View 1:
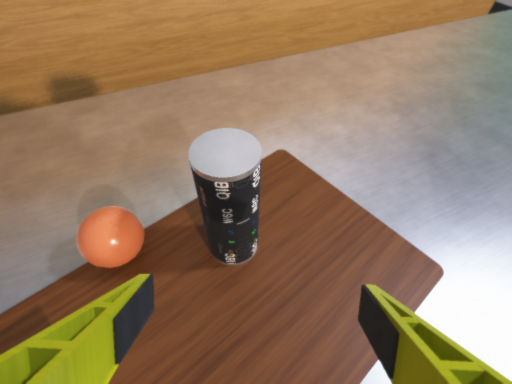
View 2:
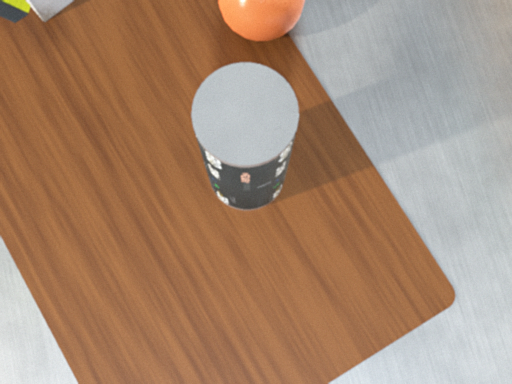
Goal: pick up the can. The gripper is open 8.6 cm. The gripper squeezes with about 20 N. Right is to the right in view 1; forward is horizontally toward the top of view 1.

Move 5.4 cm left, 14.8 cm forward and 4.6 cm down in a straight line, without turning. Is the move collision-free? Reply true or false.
false
